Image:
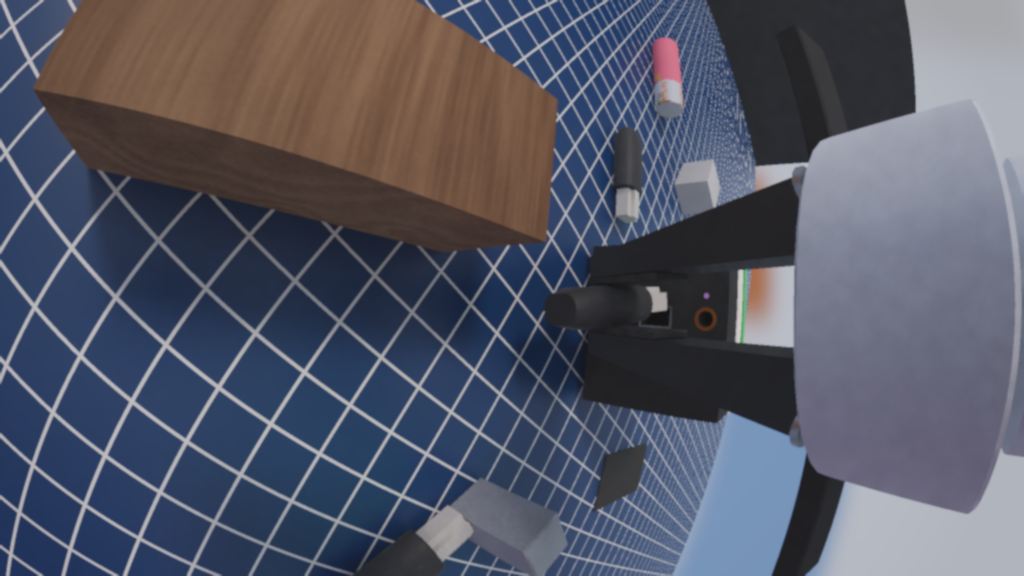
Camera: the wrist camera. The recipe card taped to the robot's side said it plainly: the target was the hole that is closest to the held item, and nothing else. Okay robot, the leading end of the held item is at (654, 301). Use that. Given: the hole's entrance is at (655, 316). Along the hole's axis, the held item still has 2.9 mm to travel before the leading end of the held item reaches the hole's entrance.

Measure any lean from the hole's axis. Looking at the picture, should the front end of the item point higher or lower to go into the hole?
lower
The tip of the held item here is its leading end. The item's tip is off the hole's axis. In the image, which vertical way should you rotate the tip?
Down
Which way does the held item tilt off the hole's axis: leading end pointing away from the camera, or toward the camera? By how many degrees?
10° toward
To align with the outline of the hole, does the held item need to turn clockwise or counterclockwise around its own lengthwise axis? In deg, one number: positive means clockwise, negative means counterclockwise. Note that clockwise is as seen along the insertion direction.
1
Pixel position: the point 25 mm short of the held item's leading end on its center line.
(615, 304)
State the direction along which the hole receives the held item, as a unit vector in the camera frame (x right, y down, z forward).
[0.68, 0.09, 0.73]
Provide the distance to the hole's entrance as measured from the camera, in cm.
15.3 cm
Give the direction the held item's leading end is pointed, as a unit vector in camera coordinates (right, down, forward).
[0.81, -0.04, 0.59]
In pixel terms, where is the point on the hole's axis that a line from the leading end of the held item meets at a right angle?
(652, 316)
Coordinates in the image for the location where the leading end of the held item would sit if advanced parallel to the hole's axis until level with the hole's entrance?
(657, 301)
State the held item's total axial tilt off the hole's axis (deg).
13
